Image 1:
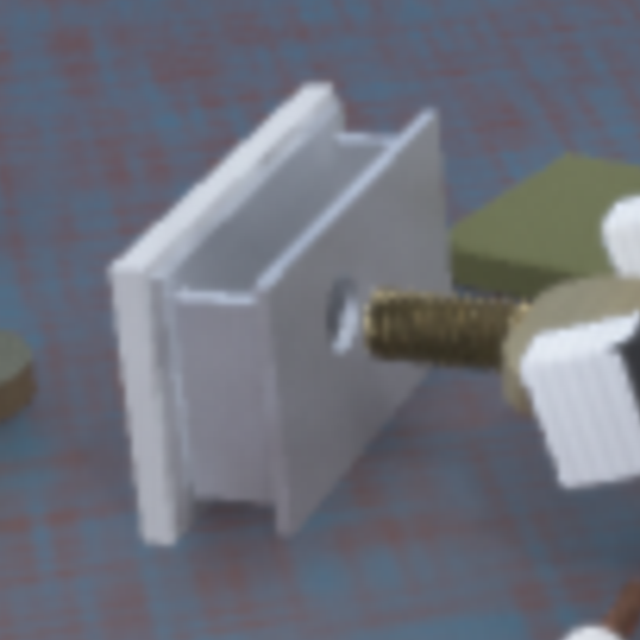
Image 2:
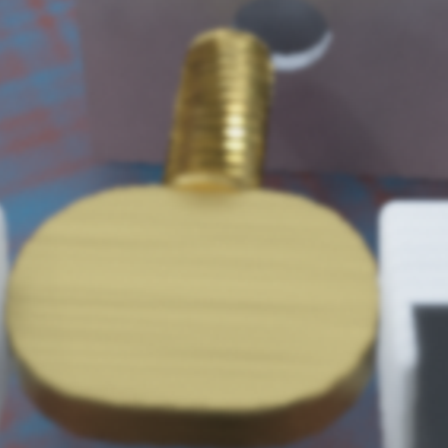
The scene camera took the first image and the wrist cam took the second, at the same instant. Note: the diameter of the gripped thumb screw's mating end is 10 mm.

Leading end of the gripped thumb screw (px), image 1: [374, 322]
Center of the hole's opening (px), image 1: [342, 312]
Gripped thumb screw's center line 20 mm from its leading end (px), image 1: [517, 338]
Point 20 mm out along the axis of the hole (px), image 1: [481, 324]
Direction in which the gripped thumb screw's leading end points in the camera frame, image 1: [-0.96, -0.11, 0.26]
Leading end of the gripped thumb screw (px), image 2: [229, 61]
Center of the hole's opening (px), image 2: [280, 32]
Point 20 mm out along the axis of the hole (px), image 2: [263, 162]
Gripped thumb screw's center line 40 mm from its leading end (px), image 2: [183, 389]
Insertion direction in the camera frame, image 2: [0.07, -0.57, 0.82]
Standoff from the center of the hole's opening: 7 mm
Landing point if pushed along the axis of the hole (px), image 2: [236, 21]
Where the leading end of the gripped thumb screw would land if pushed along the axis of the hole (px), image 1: [328, 318]
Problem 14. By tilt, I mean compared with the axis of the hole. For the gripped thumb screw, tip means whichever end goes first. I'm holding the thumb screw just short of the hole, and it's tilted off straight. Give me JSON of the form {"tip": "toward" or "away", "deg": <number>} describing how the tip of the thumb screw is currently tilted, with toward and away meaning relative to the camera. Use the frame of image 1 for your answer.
{"tip": "toward", "deg": 2}
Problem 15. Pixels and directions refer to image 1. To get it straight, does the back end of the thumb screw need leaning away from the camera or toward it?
Toward the camera
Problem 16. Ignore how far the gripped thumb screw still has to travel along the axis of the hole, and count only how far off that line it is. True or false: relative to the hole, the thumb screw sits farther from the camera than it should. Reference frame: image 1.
False
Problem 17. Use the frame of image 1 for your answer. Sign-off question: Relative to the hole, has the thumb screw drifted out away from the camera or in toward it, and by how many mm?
In toward the camera, 5 mm
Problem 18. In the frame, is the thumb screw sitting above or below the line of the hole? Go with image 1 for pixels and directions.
Below
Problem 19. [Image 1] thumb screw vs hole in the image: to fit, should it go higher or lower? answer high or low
high
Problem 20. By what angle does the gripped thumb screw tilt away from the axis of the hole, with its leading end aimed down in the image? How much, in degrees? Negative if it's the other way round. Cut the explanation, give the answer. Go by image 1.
-1
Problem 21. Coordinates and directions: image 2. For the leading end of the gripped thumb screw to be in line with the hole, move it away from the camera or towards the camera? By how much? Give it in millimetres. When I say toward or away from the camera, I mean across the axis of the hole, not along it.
Away, 1 mm
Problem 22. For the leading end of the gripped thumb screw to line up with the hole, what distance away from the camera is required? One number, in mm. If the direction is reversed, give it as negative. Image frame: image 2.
+1
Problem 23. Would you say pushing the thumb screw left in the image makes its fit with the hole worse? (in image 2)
Yes
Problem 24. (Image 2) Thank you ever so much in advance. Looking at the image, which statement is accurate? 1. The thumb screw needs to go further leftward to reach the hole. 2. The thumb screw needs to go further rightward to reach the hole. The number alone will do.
2
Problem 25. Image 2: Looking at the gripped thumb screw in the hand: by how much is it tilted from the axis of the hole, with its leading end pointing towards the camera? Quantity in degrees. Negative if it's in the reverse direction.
+2
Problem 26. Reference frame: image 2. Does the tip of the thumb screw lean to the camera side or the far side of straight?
It leans to the camera side, by 2°.
